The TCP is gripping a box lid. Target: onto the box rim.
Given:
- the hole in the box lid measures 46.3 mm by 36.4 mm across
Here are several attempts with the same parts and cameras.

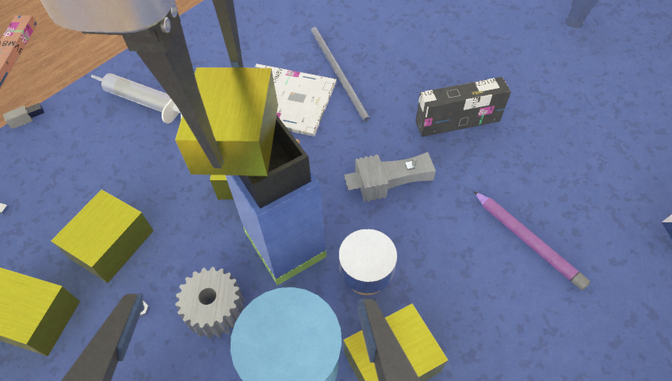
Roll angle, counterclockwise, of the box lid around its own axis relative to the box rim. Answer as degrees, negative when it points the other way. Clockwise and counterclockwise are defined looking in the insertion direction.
-35
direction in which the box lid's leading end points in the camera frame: [0.04, 0.57, 0.82]

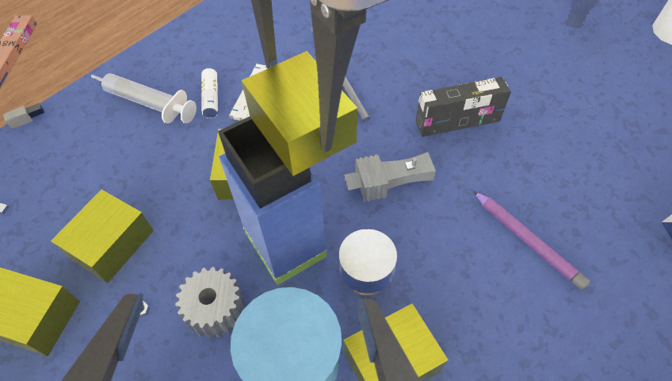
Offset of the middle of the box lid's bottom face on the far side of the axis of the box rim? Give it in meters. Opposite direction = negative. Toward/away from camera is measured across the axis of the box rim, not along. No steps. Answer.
0.0041
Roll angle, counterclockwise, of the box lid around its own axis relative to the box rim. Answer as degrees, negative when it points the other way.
0
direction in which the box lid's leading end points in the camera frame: [0.03, 0.55, 0.83]

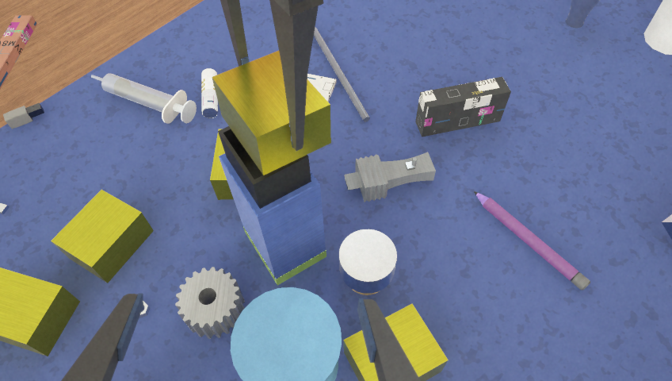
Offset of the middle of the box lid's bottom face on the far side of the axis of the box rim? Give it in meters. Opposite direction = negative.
0.0004
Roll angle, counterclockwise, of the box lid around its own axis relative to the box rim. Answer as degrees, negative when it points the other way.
0
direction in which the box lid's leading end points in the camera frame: [0.01, 0.60, 0.80]

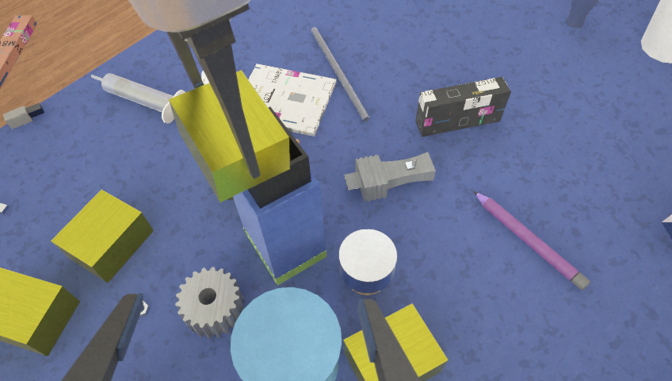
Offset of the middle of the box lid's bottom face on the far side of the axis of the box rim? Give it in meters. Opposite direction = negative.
-0.0053
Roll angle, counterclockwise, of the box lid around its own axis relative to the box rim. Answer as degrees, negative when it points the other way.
0
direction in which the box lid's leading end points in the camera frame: [-0.05, 0.52, 0.85]

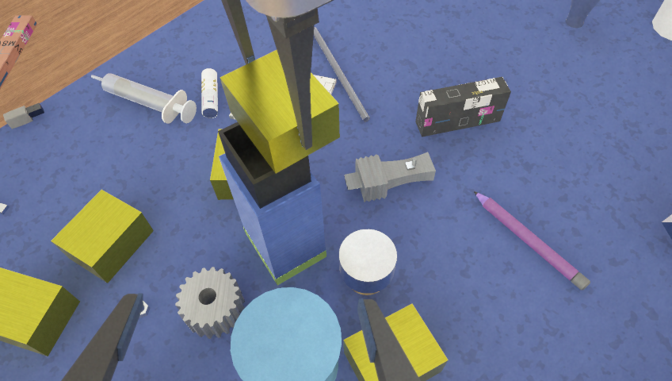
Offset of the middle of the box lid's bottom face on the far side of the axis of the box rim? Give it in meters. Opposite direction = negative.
0.0046
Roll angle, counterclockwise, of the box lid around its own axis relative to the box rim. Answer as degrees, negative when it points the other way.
2
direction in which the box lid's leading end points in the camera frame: [0.03, 0.52, 0.85]

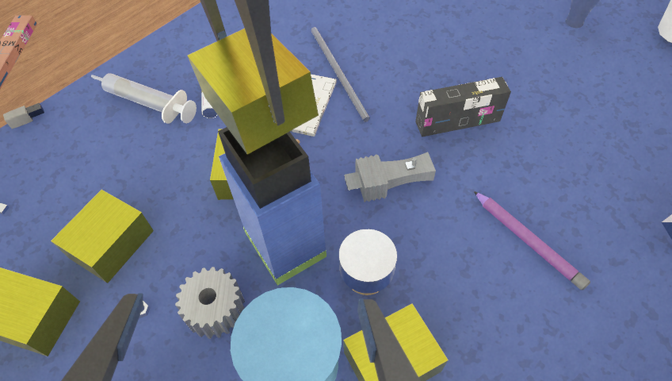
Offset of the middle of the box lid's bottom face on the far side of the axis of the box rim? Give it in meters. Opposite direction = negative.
0.0011
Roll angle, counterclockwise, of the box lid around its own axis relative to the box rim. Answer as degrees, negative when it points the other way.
1
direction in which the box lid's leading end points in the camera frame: [0.12, 0.60, 0.79]

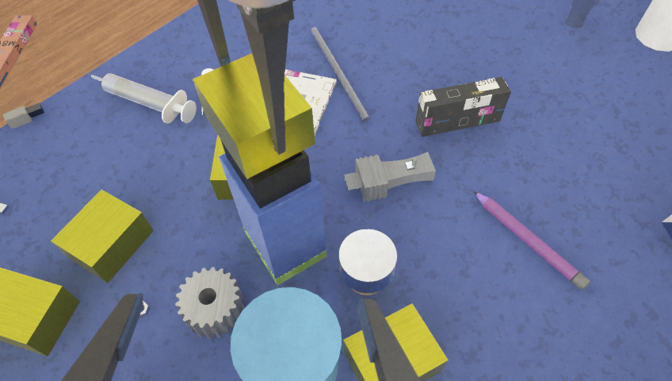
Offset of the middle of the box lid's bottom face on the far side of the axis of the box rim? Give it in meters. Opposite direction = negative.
0.0000
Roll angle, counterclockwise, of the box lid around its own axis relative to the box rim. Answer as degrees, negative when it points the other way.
0
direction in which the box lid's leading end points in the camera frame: [0.03, 0.55, 0.83]

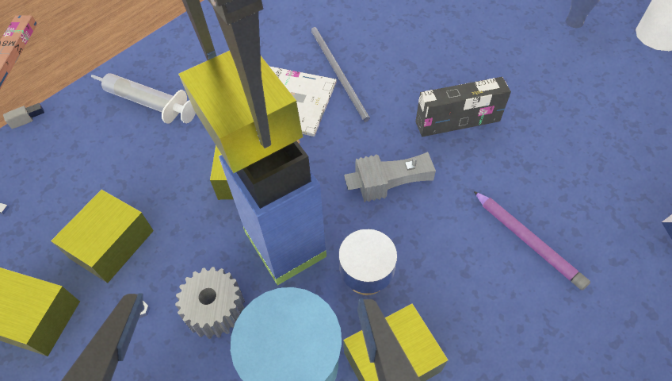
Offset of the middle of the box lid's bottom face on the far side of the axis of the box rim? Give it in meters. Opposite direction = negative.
0.0033
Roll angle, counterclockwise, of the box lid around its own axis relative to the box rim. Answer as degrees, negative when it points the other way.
-1
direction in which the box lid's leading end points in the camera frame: [0.07, 0.54, 0.84]
